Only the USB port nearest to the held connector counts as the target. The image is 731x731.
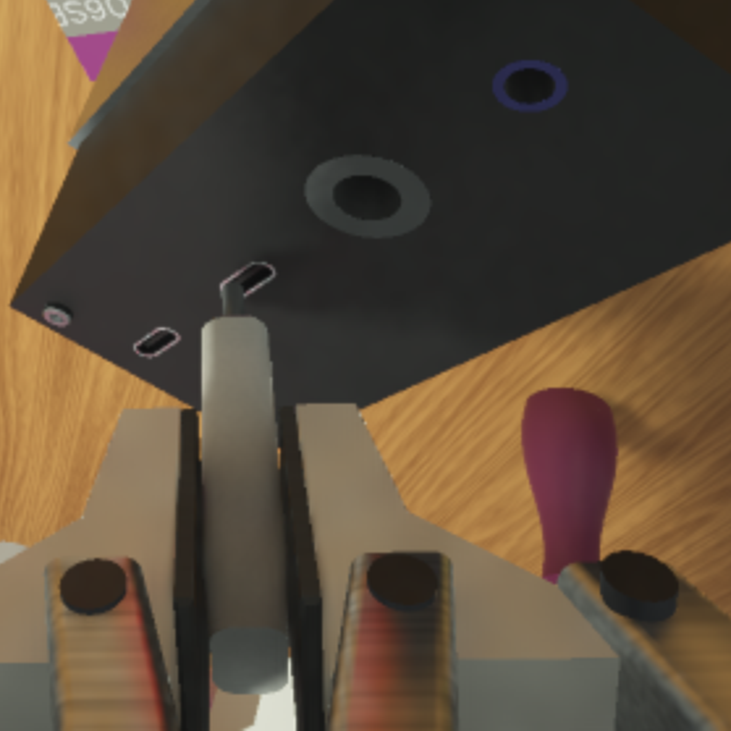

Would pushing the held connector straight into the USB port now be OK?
Not yet. Swing the held connector's tail end 12° to the left and 15° further from the camera, pivoting on its leading end. Turn it 37° clockwise, as seen from its tail end. Move the held connector 0.8 mm to the right and 1.5 mm nearer to the camera. Then guide it straight in.

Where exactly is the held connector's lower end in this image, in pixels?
x=233, y=307

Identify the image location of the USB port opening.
x=247, y=279

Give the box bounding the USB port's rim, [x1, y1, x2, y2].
[223, 263, 272, 295]

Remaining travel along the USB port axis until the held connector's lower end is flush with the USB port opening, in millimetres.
3.2 mm

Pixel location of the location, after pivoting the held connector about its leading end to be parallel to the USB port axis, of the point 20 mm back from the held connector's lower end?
x=193, y=465

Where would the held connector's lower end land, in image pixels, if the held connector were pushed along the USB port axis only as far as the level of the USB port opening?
x=238, y=285
